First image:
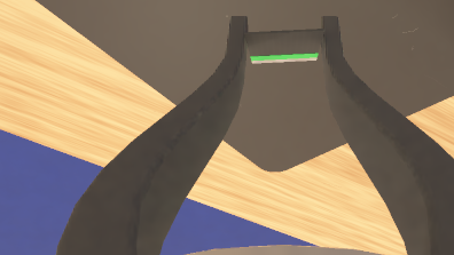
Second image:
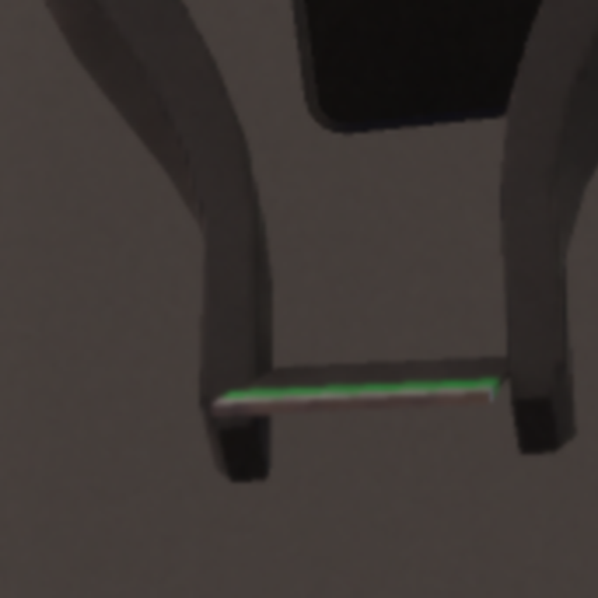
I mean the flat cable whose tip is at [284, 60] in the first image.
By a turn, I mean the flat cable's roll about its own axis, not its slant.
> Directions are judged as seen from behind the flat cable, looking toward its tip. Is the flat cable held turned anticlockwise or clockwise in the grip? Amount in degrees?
3° anticlockwise
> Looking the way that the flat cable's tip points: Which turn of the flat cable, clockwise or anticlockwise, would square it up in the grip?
Clockwise
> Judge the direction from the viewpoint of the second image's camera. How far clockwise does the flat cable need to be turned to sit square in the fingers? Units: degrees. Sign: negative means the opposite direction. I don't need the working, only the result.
-3
